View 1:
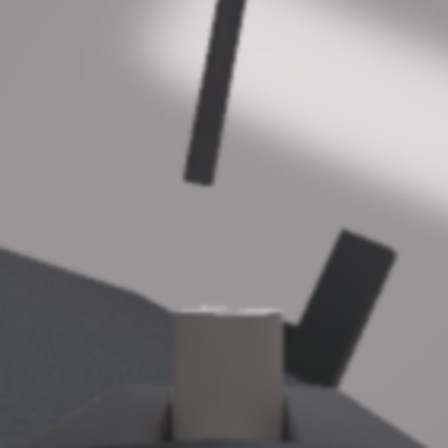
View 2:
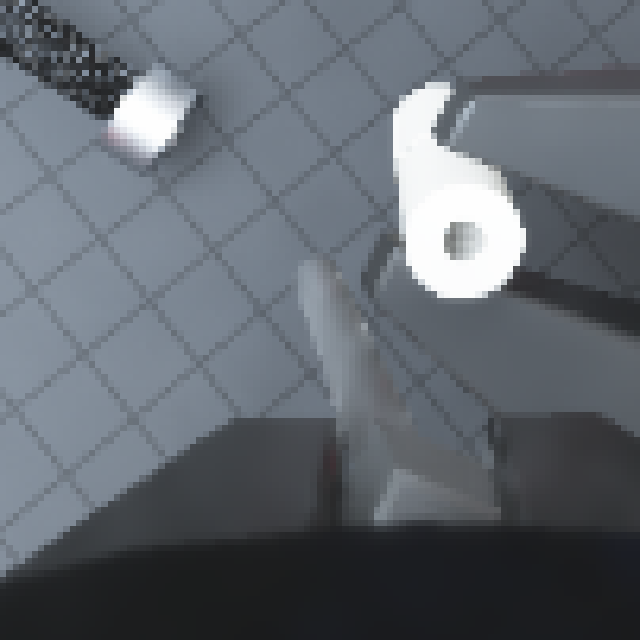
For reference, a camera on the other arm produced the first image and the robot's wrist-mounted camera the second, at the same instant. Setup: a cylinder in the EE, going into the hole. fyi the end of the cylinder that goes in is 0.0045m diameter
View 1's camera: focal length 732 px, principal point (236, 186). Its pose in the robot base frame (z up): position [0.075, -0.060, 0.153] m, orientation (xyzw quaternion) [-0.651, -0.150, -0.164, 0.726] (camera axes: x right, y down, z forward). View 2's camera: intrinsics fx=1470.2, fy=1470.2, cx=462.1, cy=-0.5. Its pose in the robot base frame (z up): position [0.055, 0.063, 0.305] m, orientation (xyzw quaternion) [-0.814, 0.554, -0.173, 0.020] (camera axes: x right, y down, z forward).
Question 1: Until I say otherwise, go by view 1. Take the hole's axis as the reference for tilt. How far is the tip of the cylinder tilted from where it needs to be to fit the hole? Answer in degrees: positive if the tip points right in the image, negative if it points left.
-9°

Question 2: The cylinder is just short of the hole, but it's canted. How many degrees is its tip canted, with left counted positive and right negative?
+9°

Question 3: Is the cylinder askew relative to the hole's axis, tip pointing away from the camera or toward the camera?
away

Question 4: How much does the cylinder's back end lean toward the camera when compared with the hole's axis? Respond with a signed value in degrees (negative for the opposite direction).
3

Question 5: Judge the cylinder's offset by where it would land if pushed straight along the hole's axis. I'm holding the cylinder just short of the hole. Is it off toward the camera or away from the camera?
It's off away from the camera.

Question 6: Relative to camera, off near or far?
Far
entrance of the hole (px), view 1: (228, 310)
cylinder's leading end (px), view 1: (197, 183)
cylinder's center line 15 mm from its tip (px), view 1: (216, 80)
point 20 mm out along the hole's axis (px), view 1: (230, 144)
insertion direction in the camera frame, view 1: [-0.01, 0.99, -0.12]
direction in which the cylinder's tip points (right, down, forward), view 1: [-0.18, 0.98, -0.08]
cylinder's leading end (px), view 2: (318, 279)
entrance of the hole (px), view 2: (463, 241)
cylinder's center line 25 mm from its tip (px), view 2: (345, 347)
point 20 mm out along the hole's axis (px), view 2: (480, 309)
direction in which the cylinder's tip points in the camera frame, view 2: [-0.18, -0.03, 0.98]
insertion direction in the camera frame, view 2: [-0.08, -0.16, 0.98]
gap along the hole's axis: 17 mm
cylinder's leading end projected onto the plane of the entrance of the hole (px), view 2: (321, 224)
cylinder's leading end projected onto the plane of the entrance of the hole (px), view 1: (195, 305)
